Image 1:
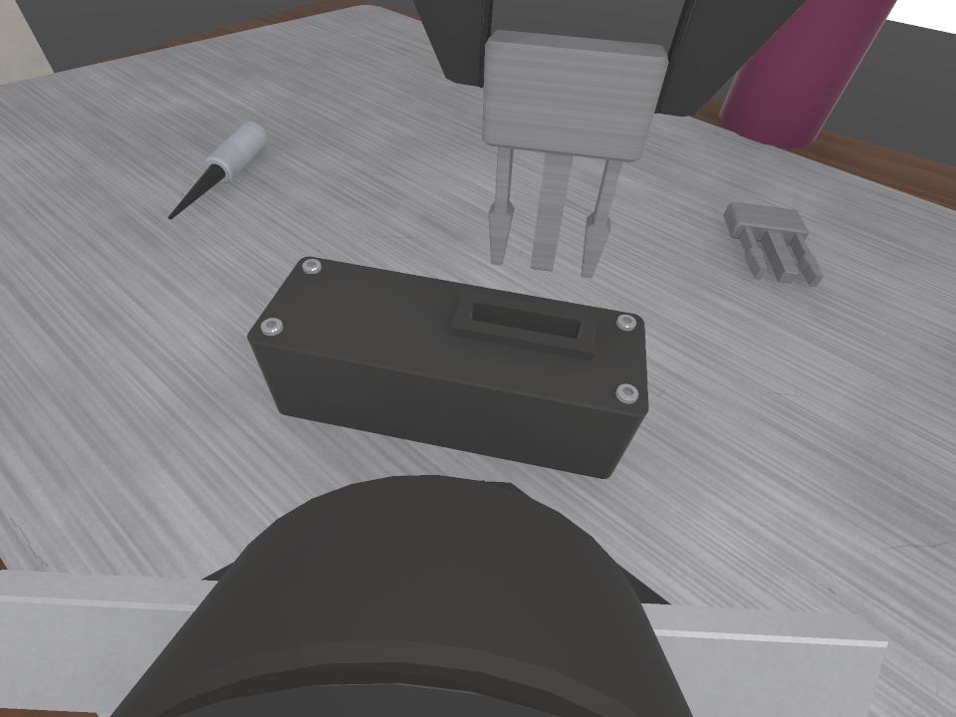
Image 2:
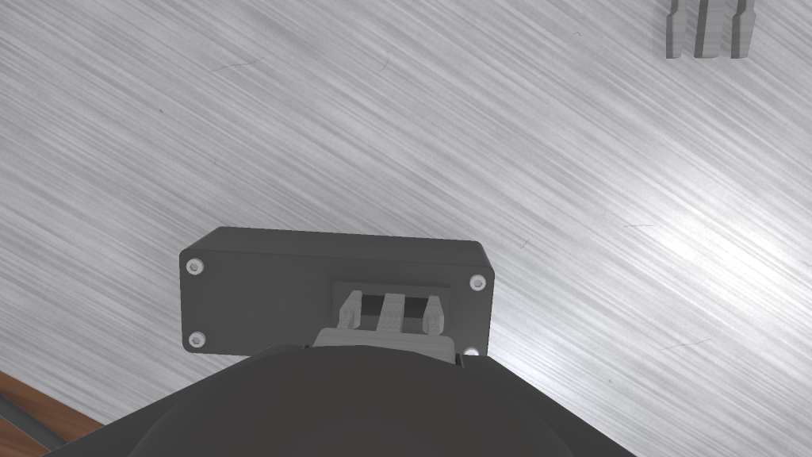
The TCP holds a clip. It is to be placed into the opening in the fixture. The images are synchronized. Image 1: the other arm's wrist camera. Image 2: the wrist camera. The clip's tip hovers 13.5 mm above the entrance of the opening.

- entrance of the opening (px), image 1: (525, 320)
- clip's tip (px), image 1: (542, 264)
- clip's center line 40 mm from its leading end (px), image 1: (569, 92)
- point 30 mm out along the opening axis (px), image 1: (545, 220)
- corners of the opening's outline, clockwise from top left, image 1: (473, 301), (581, 321), (580, 339), (468, 319)
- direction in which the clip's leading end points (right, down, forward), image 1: [-0.03, 0.65, 0.76]
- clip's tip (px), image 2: (395, 302)
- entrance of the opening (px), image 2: (390, 306)
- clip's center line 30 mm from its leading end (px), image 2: (386, 347)
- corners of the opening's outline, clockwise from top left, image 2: (345, 293), (437, 298), (436, 319), (344, 314)
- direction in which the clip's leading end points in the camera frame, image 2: [0.04, -0.22, 0.97]
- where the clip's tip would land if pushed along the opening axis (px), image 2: (396, 286)
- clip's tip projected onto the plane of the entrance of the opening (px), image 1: (533, 304)
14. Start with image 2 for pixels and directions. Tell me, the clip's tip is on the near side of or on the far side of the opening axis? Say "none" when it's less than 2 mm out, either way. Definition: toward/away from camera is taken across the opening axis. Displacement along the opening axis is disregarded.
near side
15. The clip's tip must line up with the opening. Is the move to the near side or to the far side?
far side
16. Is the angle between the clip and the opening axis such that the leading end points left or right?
right
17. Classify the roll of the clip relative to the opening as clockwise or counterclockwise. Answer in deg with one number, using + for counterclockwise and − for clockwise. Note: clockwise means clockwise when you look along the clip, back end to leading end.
0
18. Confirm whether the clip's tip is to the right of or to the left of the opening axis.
right
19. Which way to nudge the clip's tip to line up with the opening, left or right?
left
